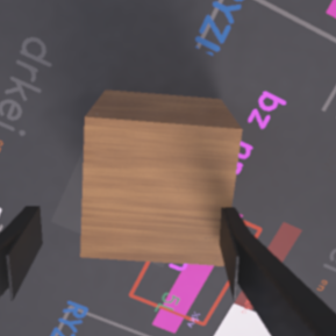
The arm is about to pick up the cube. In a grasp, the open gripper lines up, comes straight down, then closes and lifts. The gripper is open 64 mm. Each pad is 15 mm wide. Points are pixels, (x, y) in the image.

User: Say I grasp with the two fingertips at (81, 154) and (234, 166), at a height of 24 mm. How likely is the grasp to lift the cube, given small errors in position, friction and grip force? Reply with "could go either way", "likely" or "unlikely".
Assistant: likely
